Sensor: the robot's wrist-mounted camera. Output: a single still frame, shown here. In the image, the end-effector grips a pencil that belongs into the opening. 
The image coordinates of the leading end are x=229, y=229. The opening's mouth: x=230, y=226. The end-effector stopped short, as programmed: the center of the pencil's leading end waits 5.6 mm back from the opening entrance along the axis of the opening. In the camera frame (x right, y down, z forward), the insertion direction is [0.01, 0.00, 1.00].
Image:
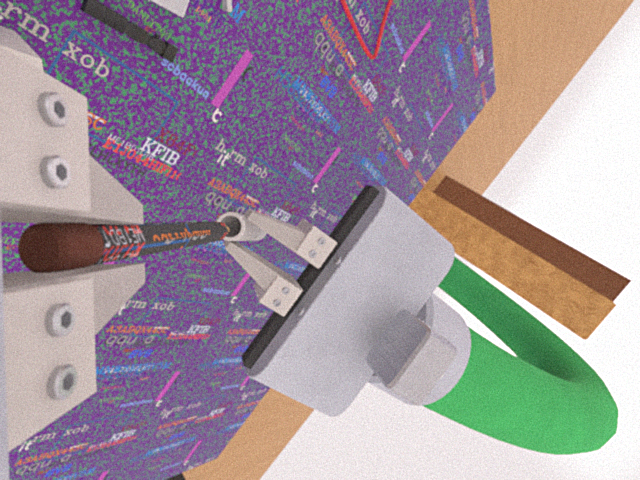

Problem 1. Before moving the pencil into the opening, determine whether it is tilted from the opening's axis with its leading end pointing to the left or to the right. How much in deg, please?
1° right
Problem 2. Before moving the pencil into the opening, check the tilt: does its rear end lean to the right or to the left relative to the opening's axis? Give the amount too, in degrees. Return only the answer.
1° left
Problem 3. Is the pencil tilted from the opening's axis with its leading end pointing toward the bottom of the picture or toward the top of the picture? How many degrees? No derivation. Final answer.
3° up
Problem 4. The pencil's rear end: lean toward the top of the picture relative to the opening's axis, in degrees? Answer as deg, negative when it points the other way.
-3
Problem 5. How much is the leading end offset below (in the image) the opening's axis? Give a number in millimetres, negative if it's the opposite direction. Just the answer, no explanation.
2
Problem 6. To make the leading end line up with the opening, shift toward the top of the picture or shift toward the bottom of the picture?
Up
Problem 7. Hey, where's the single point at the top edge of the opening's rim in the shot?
x=230, y=215
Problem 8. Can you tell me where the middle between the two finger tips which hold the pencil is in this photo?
x=118, y=244
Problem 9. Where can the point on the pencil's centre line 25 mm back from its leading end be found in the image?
x=212, y=231
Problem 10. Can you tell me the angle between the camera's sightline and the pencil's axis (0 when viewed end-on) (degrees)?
15
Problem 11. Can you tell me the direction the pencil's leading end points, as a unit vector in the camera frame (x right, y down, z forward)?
[0.03, -0.06, 1.00]
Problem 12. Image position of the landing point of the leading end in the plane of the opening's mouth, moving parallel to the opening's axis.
x=232, y=229
